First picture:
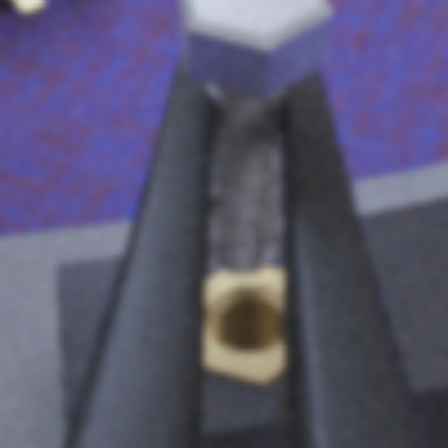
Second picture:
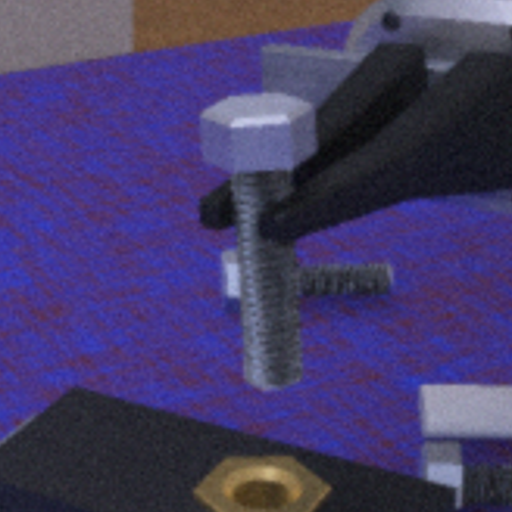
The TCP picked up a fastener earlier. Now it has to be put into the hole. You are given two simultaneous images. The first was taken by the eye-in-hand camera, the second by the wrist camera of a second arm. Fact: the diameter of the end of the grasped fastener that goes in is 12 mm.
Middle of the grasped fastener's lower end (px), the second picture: (274, 377)
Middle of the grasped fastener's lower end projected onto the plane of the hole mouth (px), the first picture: (248, 330)
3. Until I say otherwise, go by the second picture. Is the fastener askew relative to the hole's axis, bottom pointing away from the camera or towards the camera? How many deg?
Towards, 2.7 deg
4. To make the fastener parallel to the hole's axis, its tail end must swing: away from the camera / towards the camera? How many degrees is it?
Towards, 2.7 deg
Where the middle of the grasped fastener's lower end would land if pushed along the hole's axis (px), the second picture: (271, 482)
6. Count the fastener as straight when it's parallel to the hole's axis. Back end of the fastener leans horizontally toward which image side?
Left
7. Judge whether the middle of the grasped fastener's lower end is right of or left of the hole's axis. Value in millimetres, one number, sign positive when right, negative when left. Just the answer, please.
1.8
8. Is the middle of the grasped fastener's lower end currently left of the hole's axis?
No
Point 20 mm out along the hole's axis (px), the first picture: (244, 256)
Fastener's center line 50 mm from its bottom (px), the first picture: (251, 27)
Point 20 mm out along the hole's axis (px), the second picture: (264, 405)
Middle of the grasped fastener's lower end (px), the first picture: (240, 250)
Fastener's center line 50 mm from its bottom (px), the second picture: (258, 140)
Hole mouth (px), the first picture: (250, 318)
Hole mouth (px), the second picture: (262, 487)
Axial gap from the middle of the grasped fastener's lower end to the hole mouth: 25.4 mm
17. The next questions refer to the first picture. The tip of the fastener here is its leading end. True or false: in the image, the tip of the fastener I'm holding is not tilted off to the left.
False
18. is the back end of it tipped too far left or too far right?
right
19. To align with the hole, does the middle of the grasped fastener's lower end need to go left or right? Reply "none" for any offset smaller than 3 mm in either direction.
none
